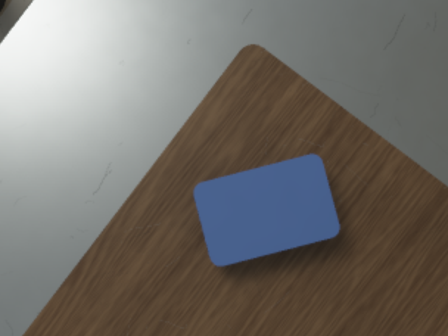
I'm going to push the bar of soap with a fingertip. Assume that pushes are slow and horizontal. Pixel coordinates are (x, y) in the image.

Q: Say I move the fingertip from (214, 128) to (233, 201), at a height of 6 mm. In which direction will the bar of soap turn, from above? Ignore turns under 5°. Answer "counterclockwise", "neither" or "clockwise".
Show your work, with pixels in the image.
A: In the image, it goes mostly down.
The center of mass is at (264, 210).
The push's line passes left of the center of mass.
Pushing down, left of the center of mass, turns it counterclockwise.
Answer: counterclockwise
